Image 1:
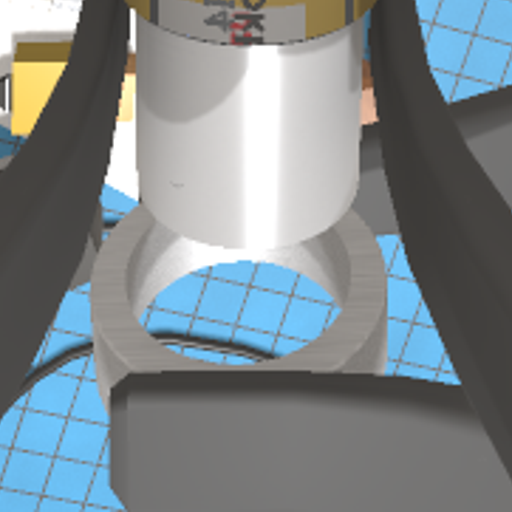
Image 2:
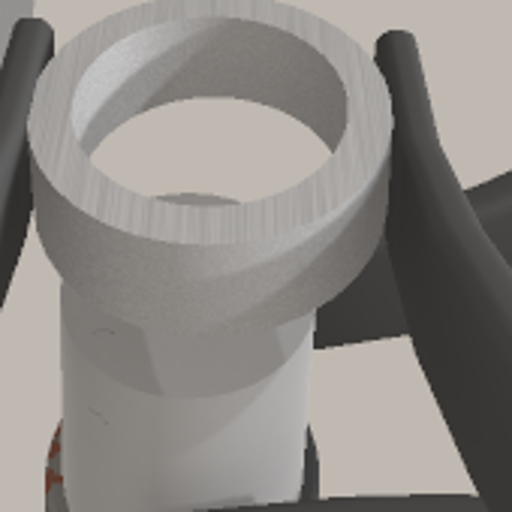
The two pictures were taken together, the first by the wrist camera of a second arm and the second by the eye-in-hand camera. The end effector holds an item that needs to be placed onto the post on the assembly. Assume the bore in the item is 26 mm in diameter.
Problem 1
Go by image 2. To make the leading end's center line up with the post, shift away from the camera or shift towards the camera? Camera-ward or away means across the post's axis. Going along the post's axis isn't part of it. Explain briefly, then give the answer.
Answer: Image 2: leading end at (211, 187), post at (188, 285)
Image 1: leading end at (238, 269), post at (247, 171)
Let g be the gap along the axis, d the offset away from image 2's camera, and s the offset to the right in image 2
s ≈ 1.9 mm
In image 2 it looks 8.5 mm out along the axis: 0.7 g + 0.71 d - 0.01 s = 8.5
In image 1 it looks -0.9 mm across the axis (right is positive): -1.0 d + 0.02 s = -0.9
Solving: g = 11.2 mm, d = 0.9 mm
=> Towards
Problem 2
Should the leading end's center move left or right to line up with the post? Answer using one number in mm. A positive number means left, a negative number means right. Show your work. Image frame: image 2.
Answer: Leading end at (211, 187), post at (188, 285)
Gap along the axis ≈ 11.3 mm
Pushed straight on, it lands at (207, 278)
Its miss has a component of 18.5 px right
Scale that way ≈ 9.99 px/mm
Offset = 18.5 / 9.99 = 1.9 mm
=> 1.9
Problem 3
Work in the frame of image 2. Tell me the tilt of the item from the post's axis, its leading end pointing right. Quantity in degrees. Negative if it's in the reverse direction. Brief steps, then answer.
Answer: Leading end at (211, 187)
10 mm back along its center line: (210, 104)
If it were straight, that would be at (214, 102)
The difference has a component of 4.0 px left
At about 10.59 px/mm, that's 4.0 / 10.59 = 0.4 mm
Its tail end leans asin(0.4 / 10) = 2° that way, so its leading end points right
=> 2
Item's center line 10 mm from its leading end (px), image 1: (240, 341)
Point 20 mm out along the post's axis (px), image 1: (245, 322)
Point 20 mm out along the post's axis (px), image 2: (194, 119)
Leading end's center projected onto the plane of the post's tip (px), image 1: (239, 181)
